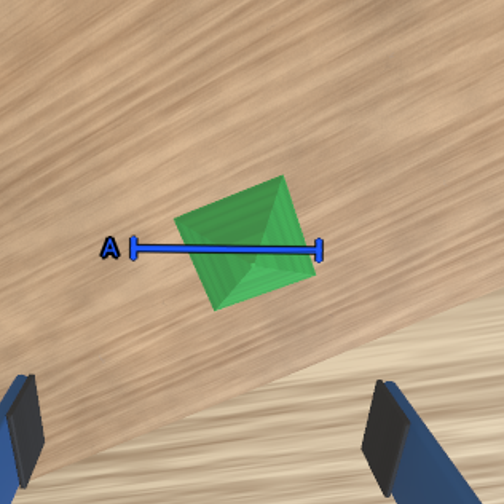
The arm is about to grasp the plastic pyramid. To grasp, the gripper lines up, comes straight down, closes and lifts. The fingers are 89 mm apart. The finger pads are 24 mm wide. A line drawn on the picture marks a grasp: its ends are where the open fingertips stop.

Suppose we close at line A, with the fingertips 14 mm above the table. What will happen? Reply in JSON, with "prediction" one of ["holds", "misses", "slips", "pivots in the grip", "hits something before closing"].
{"prediction": "slips"}
